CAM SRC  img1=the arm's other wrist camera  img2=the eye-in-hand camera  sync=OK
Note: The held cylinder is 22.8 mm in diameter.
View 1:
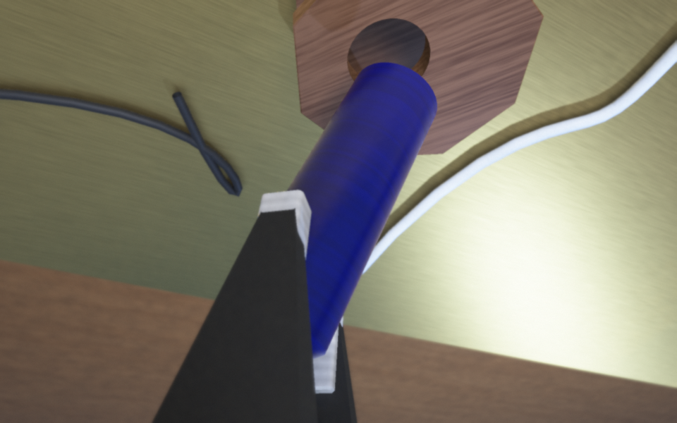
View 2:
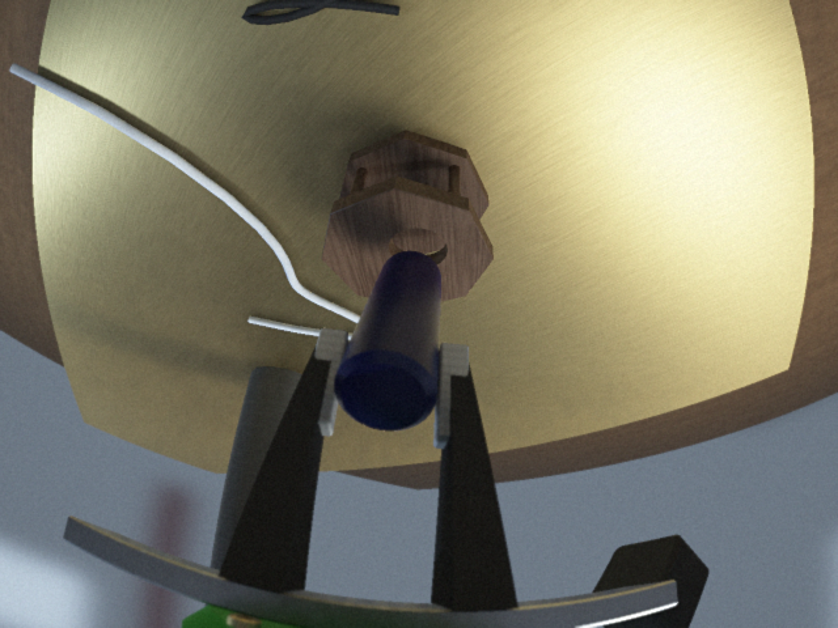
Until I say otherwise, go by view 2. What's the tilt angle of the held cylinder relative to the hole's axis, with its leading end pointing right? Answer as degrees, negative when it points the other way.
2.5
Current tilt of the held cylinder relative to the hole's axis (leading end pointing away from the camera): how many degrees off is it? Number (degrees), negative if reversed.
29.5
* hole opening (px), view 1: [388, 59]
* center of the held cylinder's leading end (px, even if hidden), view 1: [397, 94]
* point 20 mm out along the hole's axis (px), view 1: [398, 100]
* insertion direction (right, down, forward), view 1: [-0.06, -0.75, 0.66]
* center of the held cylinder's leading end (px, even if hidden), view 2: [411, 278]
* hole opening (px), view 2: [418, 249]
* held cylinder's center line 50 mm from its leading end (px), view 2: [394, 349]
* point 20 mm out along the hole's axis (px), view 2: [414, 289]
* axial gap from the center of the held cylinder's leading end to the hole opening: 0.0149 m
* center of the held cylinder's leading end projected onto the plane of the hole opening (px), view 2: [414, 249]
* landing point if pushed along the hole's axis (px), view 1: [390, 64]
